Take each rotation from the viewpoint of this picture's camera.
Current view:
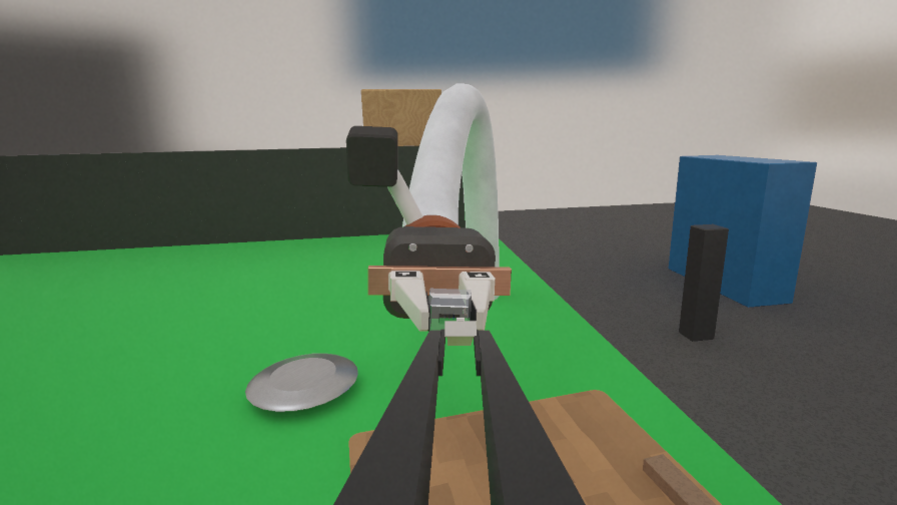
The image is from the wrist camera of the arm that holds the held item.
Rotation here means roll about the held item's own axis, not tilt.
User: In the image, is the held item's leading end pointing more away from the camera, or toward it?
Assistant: away
